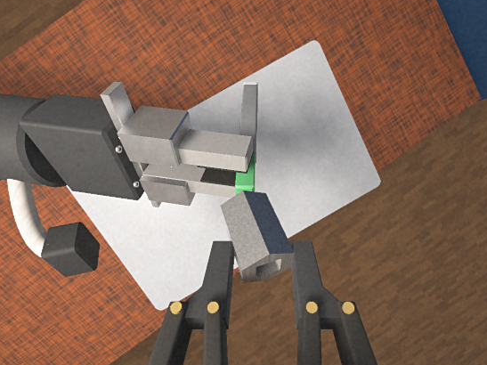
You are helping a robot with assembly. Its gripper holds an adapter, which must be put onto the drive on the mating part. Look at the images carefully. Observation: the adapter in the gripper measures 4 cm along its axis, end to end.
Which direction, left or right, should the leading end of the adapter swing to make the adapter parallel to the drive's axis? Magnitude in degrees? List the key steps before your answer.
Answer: Leading end at [244, 207]
30 mm back along its center line: [261, 250]
If it were straight, that would be at [241, 252]
The difference has a component of 19.9 px right
At about 1.94 px/mm, that's 19.9 / 1.94 = 10.3 mm
Its rear end leans asin(10.3 / 30) = 20° that way, so its leading end points left
So: 20° right
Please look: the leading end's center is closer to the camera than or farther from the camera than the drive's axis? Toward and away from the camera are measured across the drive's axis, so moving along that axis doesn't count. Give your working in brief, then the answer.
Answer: Leading end at [244, 207], drive at [245, 193]
Gap along the axis ≈ 21.8 mm
Pushed straight on, it lands at [245, 180]
Its miss has a component of 13.2 px closer to the camera
Scale that way ≈ 1.05 px/mm
Offset = 13.2 / 1.05 = 12.6 mm
So: Closer
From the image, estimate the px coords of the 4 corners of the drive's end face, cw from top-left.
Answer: [236, 188], [252, 188], [253, 198], [237, 198]
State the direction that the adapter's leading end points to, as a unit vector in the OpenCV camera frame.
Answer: [-0.34, -0.74, 0.58]
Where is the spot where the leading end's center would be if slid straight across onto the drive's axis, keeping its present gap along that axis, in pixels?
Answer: [243, 219]
